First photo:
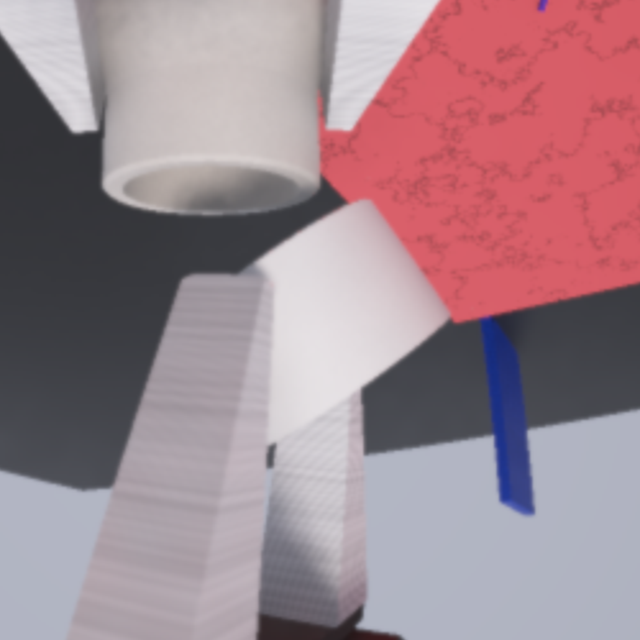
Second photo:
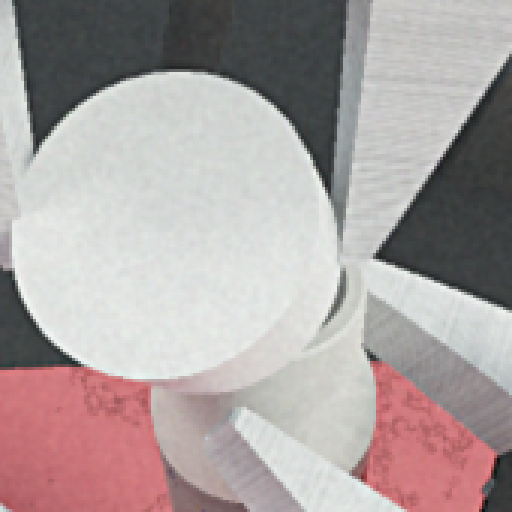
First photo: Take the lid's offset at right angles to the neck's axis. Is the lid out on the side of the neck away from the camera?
Yes
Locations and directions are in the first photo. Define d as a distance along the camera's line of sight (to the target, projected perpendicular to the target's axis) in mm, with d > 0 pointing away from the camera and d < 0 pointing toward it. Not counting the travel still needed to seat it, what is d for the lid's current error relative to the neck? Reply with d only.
5
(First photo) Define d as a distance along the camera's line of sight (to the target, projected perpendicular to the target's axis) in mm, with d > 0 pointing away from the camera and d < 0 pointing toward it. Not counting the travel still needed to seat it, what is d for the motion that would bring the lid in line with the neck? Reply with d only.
-5
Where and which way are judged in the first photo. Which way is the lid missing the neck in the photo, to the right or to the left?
It's missing it to the right.
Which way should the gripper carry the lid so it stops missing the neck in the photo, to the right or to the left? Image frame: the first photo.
It should carry it to the left.
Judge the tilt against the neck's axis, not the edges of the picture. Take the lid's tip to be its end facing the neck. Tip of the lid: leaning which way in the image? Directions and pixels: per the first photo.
Left
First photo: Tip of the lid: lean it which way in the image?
Right
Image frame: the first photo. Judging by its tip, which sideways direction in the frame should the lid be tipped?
Right
